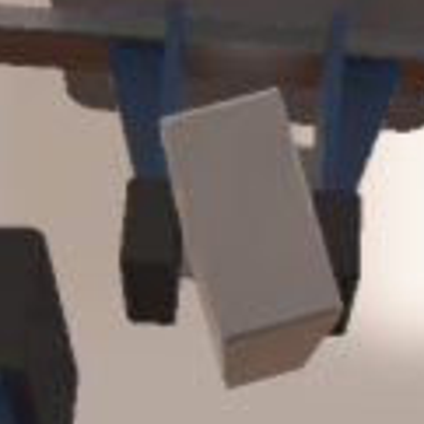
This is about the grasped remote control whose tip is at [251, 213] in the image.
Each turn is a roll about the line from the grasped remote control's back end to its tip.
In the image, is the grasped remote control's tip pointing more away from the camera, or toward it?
toward
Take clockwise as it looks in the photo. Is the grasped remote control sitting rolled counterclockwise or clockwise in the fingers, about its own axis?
counterclockwise
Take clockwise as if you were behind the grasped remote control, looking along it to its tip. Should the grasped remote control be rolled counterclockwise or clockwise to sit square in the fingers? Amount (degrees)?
counterclockwise, 20°
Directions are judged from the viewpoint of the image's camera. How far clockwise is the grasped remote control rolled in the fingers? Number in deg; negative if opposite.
-20
